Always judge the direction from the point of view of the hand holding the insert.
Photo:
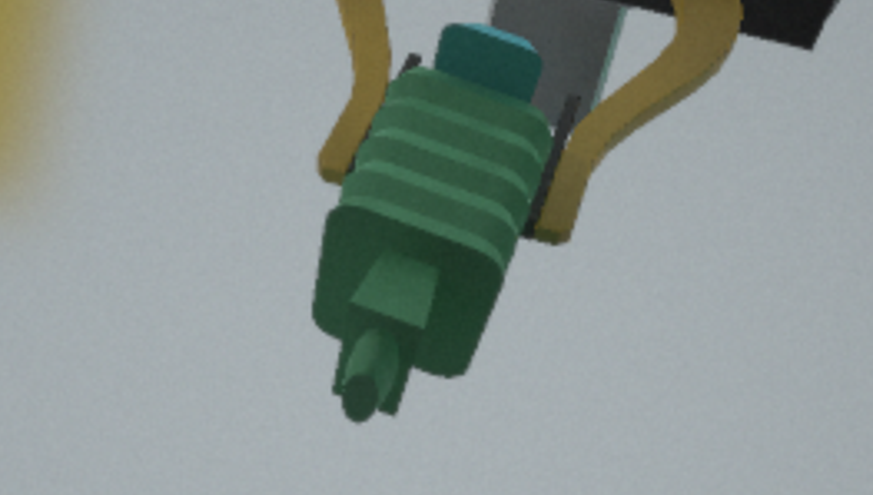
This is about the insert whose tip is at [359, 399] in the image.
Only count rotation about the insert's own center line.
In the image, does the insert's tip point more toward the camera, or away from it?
Toward

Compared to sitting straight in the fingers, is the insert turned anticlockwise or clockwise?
Anticlockwise
